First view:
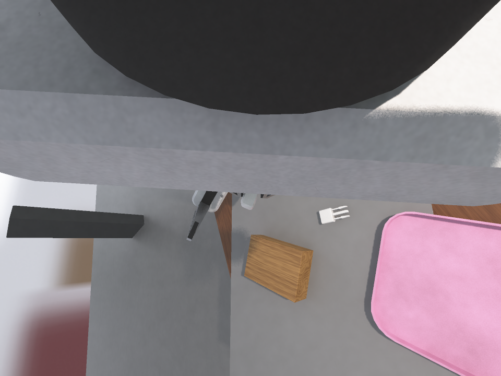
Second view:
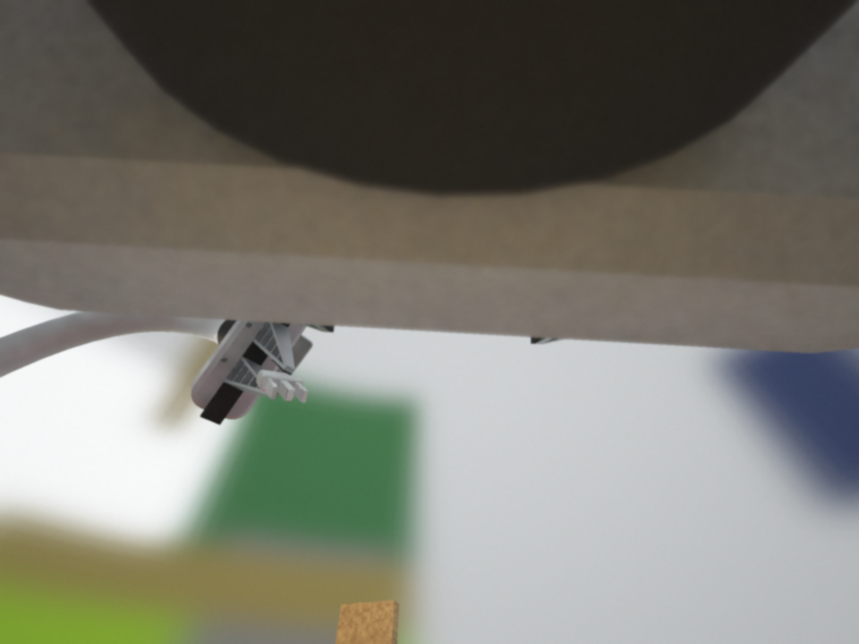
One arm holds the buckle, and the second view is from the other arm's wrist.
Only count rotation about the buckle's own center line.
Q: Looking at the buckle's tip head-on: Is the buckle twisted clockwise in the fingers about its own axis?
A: No
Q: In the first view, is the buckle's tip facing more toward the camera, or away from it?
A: Away
